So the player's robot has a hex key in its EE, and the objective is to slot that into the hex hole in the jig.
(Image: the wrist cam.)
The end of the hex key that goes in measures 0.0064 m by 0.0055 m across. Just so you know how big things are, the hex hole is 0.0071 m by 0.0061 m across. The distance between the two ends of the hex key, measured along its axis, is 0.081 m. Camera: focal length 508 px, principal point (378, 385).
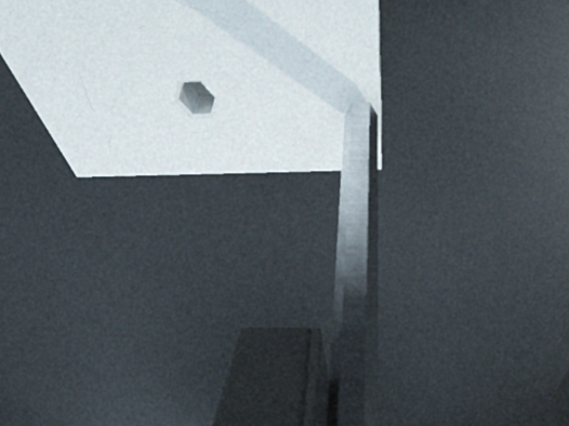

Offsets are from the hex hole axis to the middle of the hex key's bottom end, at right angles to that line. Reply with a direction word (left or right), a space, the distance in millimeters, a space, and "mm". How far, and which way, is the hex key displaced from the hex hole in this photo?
right 30.4 mm
